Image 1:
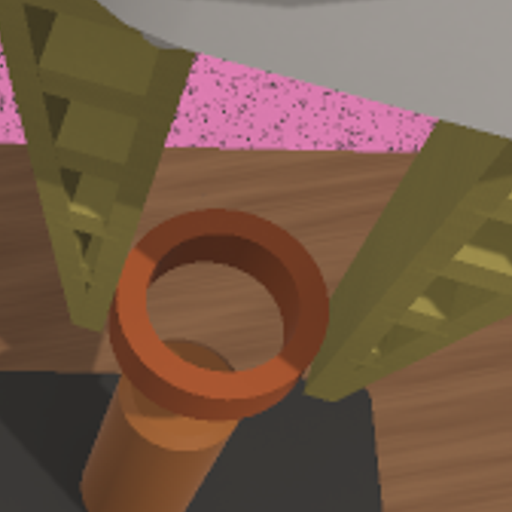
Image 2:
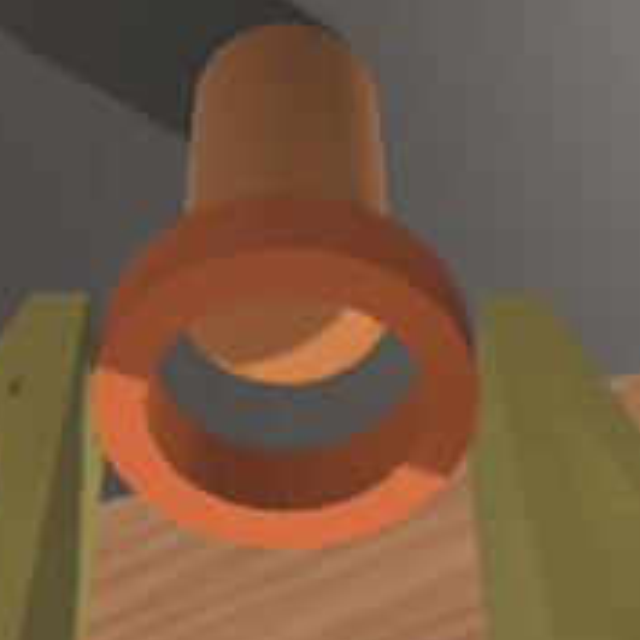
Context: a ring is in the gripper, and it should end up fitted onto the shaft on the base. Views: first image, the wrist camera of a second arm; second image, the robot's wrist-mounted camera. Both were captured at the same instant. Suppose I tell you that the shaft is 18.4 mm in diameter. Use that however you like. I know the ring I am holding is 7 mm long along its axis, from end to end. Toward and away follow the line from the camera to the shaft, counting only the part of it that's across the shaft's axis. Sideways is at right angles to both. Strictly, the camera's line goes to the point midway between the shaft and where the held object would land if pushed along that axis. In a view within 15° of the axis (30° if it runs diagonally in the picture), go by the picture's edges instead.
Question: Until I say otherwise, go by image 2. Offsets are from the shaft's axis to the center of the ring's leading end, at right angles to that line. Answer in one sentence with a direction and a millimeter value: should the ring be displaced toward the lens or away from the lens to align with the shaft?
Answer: It should be displaced 3.5 mm away from the lens.
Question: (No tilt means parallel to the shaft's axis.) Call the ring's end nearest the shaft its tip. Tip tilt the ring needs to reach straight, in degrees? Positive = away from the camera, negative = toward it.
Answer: +3°
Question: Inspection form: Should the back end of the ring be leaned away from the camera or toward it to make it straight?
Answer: The back end should be leaned 3° toward the camera.
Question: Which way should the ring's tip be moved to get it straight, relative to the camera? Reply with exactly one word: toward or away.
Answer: away
